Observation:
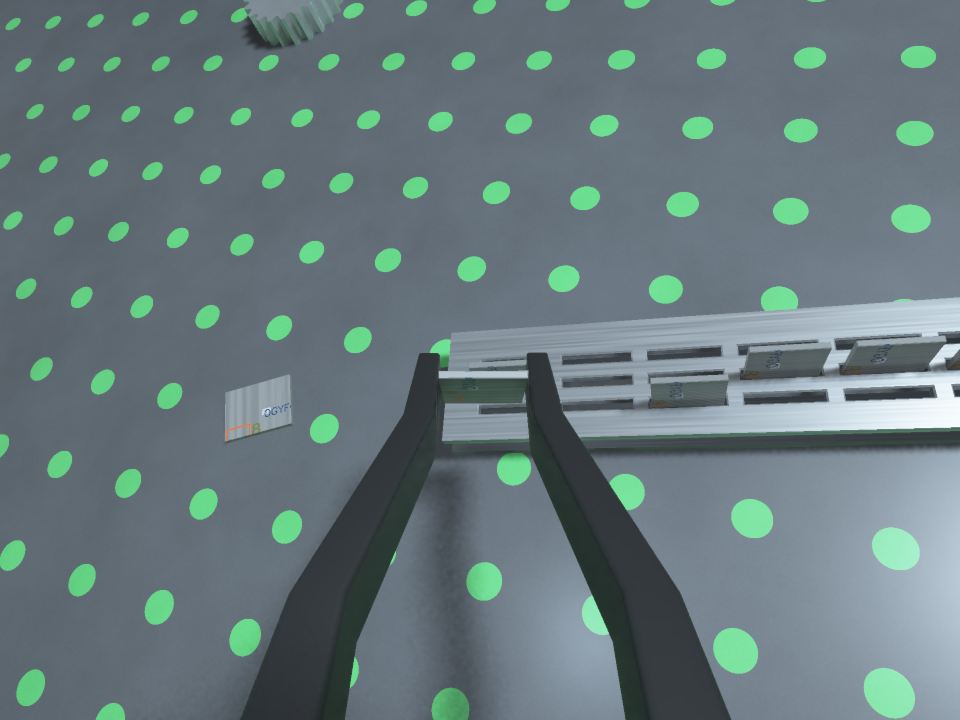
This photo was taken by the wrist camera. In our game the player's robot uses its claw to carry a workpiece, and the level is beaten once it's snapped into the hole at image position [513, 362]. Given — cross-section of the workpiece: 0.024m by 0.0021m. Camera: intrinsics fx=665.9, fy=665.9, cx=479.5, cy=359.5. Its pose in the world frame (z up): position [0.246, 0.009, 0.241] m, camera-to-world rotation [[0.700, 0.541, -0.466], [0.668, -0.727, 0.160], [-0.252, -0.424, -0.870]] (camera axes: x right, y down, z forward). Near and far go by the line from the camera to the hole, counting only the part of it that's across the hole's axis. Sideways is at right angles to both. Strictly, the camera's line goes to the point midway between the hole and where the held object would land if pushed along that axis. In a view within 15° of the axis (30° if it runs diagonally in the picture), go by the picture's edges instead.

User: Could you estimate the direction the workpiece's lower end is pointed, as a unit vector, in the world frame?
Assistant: [-0.30, -0.04, -0.95]
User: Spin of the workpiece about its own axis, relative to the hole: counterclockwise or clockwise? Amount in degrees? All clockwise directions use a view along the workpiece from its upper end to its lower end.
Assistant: 2° counterclockwise
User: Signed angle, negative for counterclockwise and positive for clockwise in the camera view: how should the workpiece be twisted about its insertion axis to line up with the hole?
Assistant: 2°
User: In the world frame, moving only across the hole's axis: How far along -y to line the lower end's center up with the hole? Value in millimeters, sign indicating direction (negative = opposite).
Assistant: -23.6
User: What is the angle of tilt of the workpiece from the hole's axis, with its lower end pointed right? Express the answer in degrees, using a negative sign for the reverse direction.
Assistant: -8
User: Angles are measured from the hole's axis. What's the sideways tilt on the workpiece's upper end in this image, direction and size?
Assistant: Right, 8°
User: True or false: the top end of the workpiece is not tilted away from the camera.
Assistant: True
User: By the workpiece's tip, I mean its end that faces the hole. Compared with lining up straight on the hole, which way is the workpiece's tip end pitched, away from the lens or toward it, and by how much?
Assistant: Away from the lens, 16°
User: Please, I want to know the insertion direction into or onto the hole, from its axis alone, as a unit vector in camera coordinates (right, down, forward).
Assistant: [0.25, 0.42, 0.87]
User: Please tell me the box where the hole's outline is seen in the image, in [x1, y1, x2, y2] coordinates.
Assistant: [480, 356, 546, 368]
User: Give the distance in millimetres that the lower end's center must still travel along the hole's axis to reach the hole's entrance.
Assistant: 38.2 mm
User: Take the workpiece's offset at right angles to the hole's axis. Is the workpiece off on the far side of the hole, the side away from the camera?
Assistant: No
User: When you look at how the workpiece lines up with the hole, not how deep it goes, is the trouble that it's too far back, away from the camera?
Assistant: No
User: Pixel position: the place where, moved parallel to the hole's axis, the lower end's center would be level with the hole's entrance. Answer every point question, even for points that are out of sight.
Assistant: (509,439)
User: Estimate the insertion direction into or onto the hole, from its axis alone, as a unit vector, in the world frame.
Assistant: [0.00, 0.00, -1.00]
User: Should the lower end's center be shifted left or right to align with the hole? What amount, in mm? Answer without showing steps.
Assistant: 15.4 mm right
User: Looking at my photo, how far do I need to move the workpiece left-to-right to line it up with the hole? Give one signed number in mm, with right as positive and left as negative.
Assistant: +15.4 mm
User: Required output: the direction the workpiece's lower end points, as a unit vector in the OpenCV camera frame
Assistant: [0.00, 0.27, 0.96]
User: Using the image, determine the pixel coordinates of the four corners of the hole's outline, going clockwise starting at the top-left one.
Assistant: (481,360), (546,356), (546,365), (480,368)
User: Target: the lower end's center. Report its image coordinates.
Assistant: (483,400)
